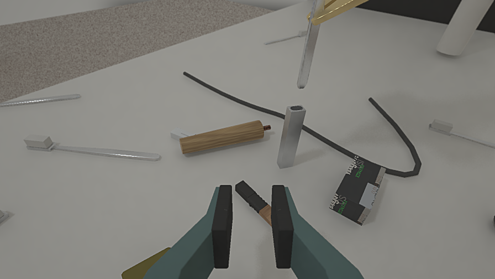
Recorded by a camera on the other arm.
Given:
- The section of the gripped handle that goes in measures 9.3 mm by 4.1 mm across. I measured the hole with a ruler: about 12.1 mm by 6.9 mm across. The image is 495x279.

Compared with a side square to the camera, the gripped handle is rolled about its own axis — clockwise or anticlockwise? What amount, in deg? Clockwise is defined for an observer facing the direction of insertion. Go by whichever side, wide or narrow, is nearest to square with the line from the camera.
Hard to tell from this view: probably between 13 degrees anticlockwise and 56 degrees anticlockwise. A closer look or another angle would help.

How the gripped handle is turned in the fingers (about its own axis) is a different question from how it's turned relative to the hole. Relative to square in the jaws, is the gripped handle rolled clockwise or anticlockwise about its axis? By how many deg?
Can't tell exactly from this view: somewhere between 10 degrees clockwise and 32 degrees anticlockwise. A closer look or another angle would help.

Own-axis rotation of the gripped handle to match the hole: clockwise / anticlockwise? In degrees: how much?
Hard to tell from this view: somewhere between 32 degrees clockwise and 10 degrees anticlockwise. I'd look again from closer, or from another side.

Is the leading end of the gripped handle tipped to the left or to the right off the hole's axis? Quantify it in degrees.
0 degrees

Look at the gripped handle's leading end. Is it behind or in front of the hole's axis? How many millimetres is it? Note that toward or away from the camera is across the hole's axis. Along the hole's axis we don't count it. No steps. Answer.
0.0 mm

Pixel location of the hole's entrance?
(296, 108)

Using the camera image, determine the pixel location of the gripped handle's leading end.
(300, 87)

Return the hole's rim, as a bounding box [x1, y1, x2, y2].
[290, 105, 302, 110]

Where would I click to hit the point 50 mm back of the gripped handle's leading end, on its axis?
(314, 26)

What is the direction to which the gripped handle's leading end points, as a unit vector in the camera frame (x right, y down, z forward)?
[-0.06, 0.78, 0.63]

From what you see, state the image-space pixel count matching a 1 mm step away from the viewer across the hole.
0.6

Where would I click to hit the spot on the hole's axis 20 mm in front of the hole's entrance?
(300, 88)

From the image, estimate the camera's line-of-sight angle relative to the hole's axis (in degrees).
59 degrees

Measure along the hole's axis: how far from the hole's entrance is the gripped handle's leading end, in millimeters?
20.4 mm

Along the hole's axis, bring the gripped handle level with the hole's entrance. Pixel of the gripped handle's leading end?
(296, 108)
